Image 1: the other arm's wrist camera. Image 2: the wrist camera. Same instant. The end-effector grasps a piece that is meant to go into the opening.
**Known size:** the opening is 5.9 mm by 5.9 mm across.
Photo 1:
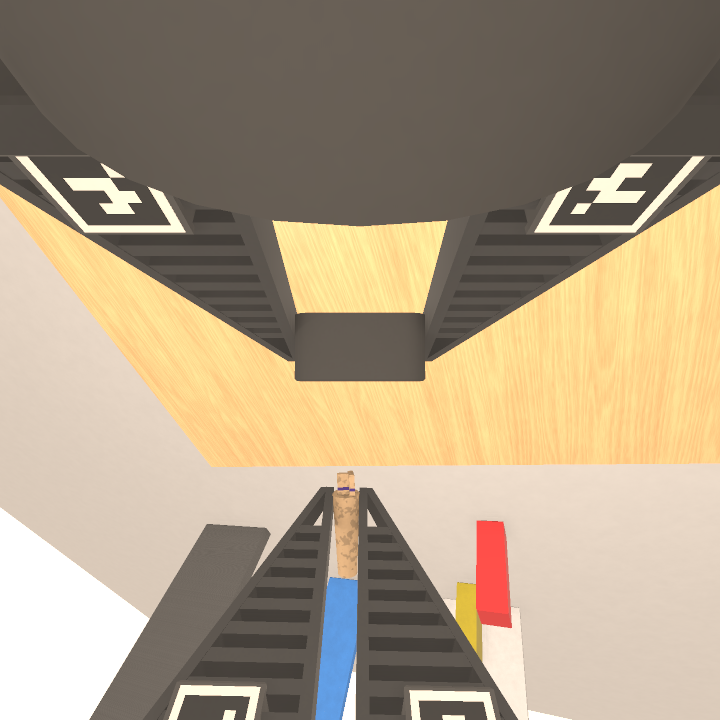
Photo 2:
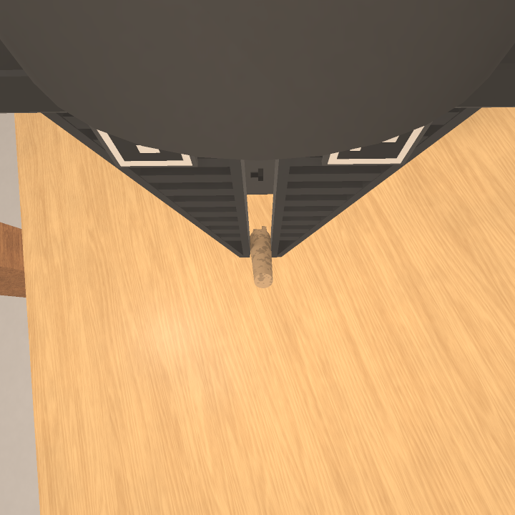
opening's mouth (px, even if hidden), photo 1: (342, 378)
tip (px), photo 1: (345, 473)
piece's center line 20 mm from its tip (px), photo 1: (346, 538)
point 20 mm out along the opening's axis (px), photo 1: (342, 451)
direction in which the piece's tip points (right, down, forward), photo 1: [-0.02, -1.00, 0.02]
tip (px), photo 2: (259, 231)
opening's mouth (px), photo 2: (257, 174)
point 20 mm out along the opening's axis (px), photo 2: (257, 192)
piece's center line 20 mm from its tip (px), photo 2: (261, 260)
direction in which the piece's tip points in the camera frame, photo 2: [-0.04, -0.60, 0.80]
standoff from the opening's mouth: 30 mm
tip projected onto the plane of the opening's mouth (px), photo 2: (257, 199)
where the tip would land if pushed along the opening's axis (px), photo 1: (345, 377)
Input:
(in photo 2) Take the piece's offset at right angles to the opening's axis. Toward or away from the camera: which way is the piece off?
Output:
Away from the camera
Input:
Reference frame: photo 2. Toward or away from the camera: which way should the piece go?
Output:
Toward the camera
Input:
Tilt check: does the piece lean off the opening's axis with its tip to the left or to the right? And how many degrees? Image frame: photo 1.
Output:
left, 1 deg
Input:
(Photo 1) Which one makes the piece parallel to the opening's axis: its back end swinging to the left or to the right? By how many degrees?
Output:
left, 1 deg
